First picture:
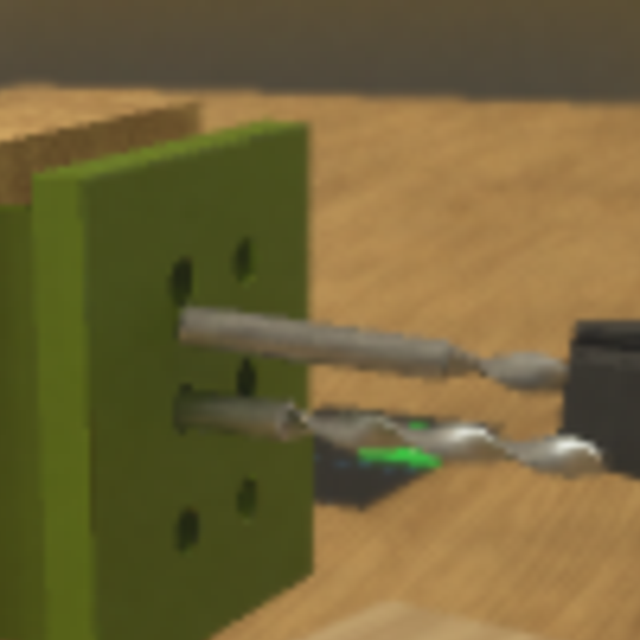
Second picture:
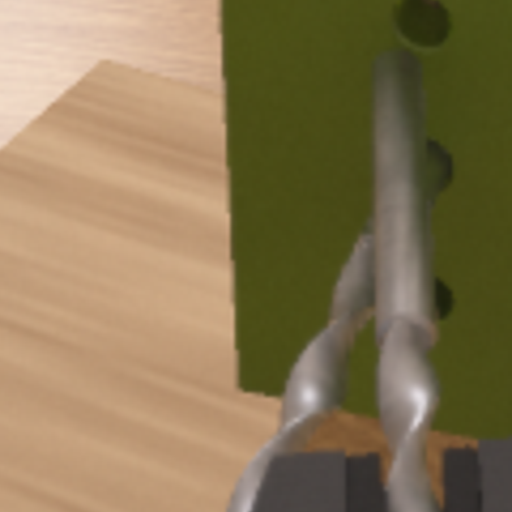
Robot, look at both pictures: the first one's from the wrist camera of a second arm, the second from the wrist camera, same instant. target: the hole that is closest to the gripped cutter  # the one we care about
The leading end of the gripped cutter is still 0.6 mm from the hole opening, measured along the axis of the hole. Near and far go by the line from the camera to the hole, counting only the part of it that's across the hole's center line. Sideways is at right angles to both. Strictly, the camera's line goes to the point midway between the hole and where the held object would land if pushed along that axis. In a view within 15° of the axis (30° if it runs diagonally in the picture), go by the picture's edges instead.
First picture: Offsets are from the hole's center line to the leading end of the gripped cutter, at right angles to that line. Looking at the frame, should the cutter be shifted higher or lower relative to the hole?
Higher

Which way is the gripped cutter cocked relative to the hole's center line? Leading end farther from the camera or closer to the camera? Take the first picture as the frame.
Closer

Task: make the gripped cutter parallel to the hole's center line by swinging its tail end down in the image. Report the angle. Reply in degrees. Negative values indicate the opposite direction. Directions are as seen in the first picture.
-2.2

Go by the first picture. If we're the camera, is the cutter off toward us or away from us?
toward us

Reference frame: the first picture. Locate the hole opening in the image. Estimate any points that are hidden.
(183, 283)

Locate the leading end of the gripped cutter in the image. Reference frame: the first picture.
(180, 324)

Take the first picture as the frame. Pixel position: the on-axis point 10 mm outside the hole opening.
(289, 293)

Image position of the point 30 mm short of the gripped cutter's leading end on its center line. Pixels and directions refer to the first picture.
(541, 374)

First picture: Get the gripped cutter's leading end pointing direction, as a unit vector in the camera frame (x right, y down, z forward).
[-0.98, -0.14, 0.16]

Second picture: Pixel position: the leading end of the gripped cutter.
(396, 66)

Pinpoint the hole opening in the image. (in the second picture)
(422, 23)

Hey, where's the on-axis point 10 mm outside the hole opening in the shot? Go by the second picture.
(374, 111)

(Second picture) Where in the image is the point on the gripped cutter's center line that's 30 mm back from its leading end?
(411, 458)

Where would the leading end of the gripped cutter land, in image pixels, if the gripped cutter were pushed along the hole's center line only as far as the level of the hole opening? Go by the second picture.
(398, 61)

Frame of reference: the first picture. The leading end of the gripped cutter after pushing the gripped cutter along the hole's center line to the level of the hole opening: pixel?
(174, 323)
